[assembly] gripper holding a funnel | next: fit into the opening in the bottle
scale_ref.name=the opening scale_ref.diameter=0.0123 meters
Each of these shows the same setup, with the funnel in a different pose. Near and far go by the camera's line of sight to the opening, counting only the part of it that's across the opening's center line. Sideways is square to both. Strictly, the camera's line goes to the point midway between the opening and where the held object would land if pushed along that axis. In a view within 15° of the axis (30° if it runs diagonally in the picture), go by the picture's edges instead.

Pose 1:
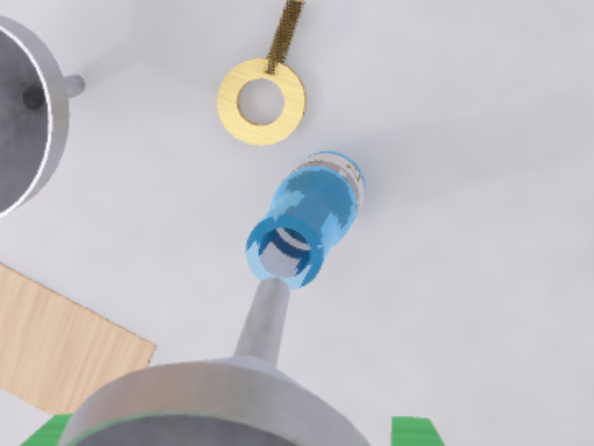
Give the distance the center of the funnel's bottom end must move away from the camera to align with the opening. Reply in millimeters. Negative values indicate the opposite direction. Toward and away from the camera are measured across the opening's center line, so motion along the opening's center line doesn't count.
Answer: -1.3
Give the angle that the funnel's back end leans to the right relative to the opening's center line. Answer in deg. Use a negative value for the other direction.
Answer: +8.4
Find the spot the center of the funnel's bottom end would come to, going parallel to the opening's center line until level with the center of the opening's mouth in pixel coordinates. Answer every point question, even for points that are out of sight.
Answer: [290, 263]

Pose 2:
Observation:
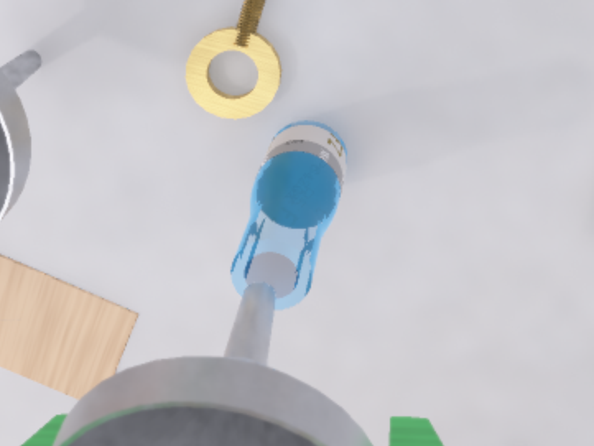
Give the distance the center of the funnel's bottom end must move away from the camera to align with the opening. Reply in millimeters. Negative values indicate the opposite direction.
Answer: +0.9
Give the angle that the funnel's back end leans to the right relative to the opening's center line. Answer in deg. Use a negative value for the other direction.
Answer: +1.8
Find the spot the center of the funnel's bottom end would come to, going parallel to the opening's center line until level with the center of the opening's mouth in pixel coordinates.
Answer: [267, 271]

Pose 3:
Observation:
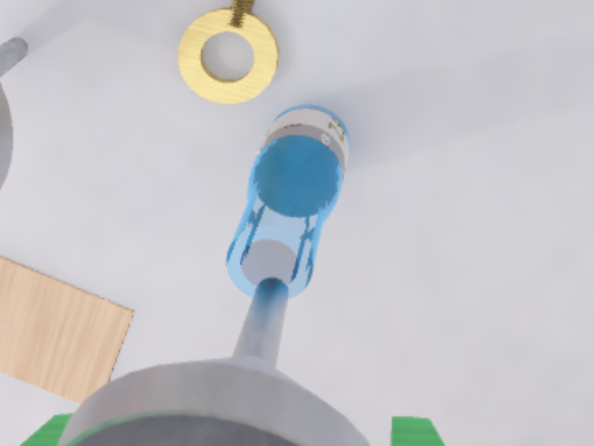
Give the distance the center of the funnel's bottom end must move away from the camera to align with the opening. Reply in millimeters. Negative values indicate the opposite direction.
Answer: -5.2
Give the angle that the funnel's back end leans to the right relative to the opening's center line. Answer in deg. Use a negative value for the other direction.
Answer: +0.1
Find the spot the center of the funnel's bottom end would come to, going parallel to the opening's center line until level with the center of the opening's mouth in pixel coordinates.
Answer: [273, 287]

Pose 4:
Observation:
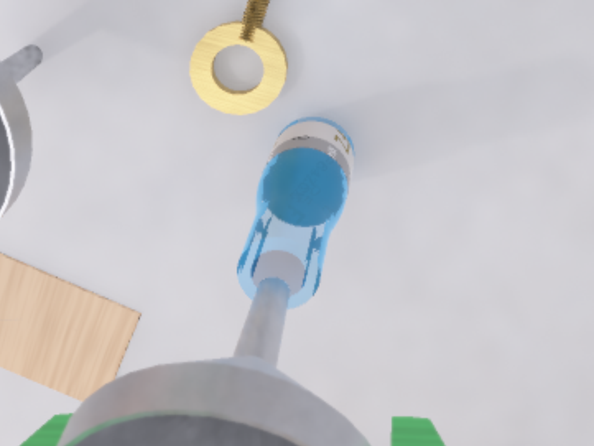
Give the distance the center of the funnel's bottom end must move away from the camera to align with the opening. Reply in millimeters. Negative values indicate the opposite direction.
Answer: 0.0
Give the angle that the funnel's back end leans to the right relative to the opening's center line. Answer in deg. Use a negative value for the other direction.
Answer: 0.0
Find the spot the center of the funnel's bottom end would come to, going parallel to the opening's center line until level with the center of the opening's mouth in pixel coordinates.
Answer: [278, 274]

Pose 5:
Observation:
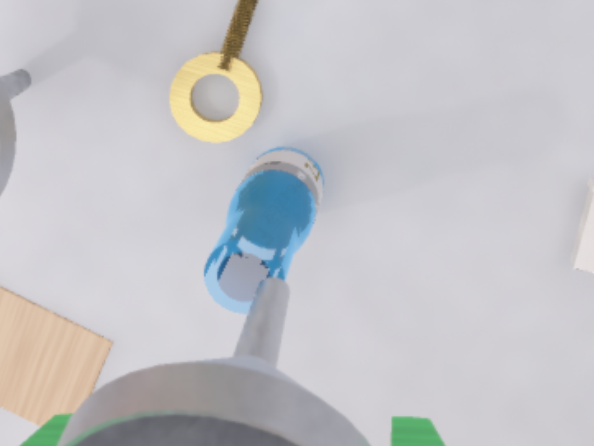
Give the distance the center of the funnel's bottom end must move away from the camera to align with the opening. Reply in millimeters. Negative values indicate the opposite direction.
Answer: +4.9
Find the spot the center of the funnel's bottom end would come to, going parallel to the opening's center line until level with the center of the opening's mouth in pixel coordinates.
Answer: [280, 270]

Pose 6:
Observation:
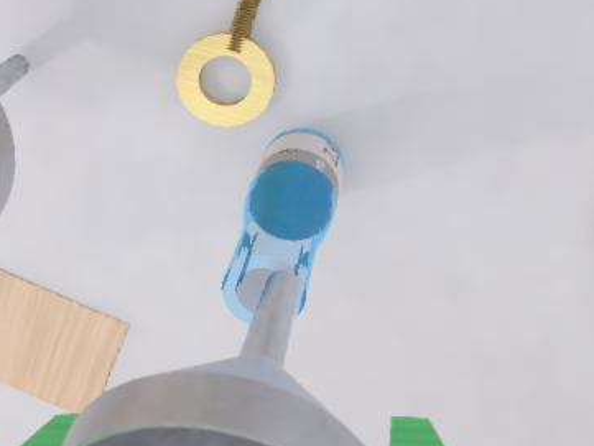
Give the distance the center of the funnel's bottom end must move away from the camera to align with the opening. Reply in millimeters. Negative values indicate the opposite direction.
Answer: +4.9
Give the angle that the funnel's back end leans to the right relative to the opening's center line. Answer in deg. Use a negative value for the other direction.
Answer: -1.0
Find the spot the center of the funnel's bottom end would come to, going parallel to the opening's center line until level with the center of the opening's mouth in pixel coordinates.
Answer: [285, 278]

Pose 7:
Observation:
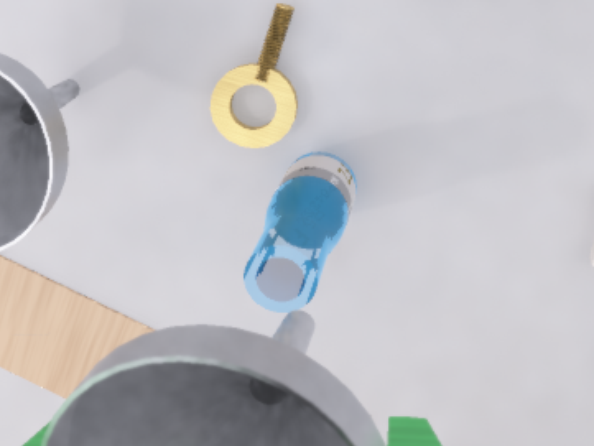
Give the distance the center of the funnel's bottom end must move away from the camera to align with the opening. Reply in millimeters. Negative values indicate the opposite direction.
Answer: +5.6
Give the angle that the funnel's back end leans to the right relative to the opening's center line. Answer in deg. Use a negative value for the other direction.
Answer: -3.9
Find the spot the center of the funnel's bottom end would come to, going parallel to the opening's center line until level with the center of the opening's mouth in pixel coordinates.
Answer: [316, 271]
